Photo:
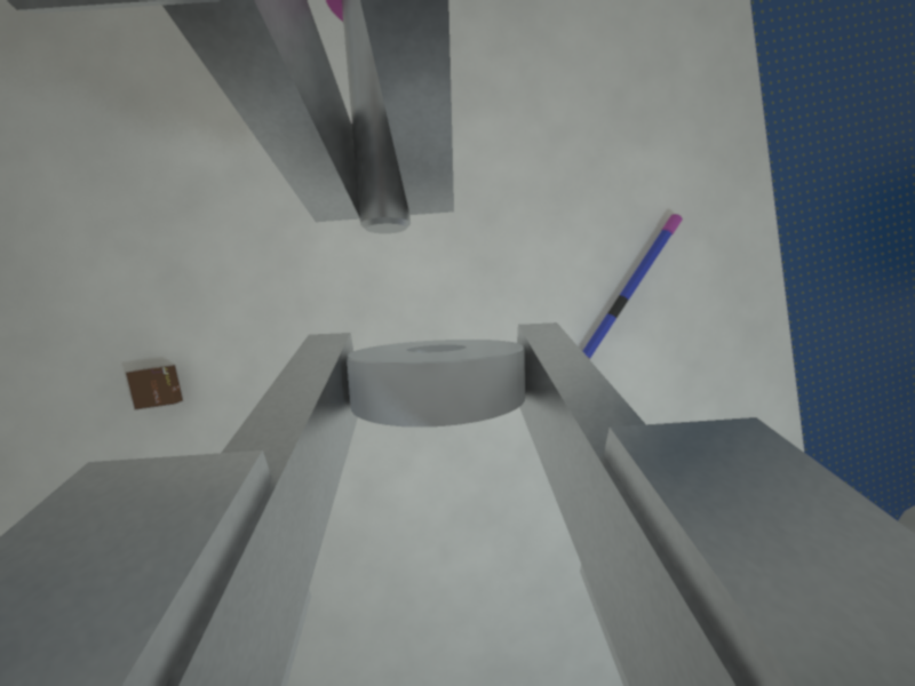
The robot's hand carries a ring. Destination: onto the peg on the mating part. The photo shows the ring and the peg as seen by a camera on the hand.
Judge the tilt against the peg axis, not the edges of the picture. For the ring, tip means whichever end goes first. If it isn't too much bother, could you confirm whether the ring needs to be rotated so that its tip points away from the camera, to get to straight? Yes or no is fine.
Yes
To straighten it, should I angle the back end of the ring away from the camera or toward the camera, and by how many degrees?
Toward the camera, 2 degrees
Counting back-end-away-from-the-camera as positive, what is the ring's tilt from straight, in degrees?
2 degrees
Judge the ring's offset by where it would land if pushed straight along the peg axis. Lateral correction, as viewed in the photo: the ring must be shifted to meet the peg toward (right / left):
Left
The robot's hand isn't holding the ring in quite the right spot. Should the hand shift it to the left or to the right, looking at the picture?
It should shift it to the left.
